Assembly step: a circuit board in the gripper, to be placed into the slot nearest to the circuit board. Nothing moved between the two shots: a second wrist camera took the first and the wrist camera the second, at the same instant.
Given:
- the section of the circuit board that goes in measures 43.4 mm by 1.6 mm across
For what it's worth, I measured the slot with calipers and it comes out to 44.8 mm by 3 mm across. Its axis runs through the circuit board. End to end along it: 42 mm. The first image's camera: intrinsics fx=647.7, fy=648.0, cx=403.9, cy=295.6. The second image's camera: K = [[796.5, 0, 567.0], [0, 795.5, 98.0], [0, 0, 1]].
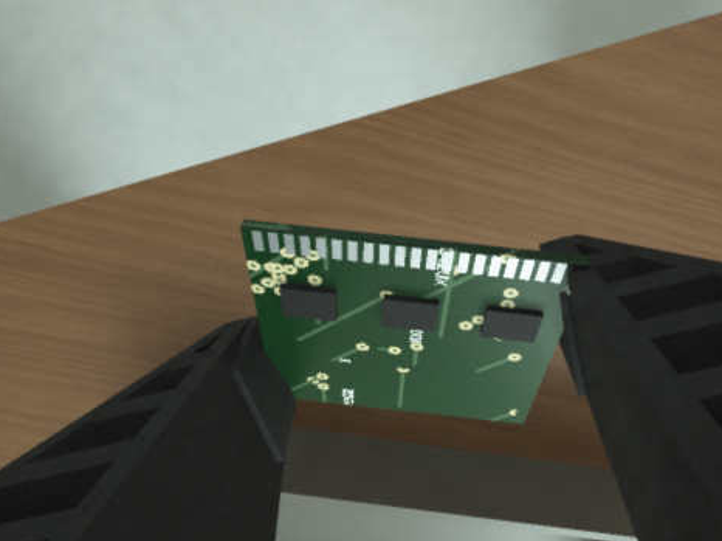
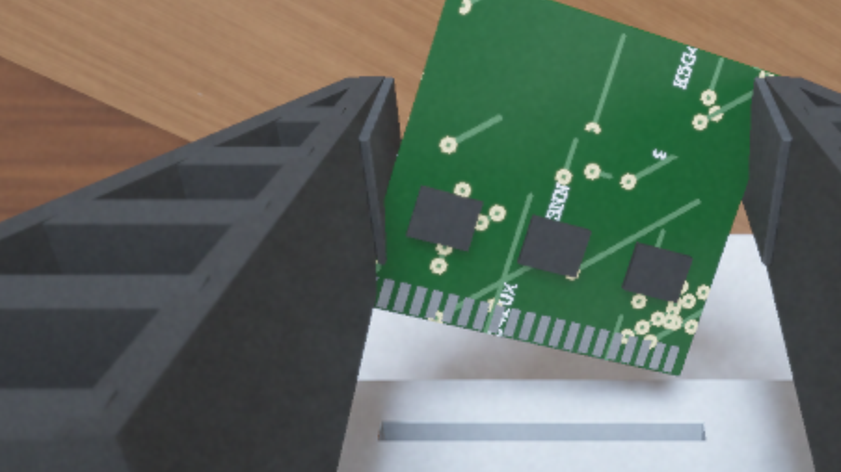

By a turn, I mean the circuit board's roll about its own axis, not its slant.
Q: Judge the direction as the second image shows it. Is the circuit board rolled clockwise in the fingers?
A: no
